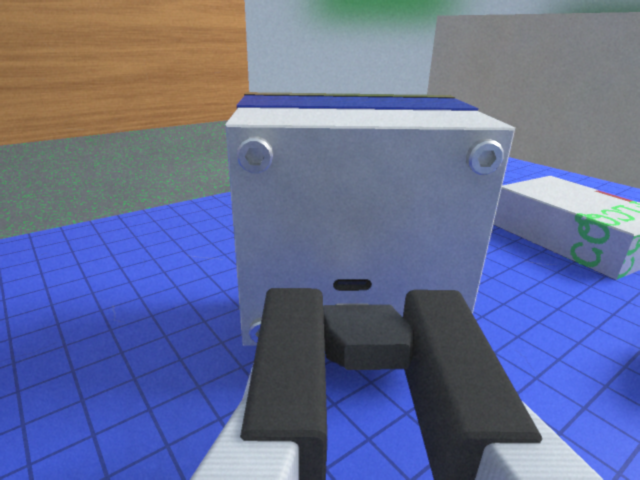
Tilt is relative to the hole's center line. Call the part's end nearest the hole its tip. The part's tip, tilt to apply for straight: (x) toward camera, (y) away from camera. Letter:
x
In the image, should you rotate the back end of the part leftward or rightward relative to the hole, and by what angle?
Leftward, 5°
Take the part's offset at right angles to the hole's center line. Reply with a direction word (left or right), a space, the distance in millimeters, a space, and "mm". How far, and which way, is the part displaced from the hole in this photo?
left 1 mm
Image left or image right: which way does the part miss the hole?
Image left
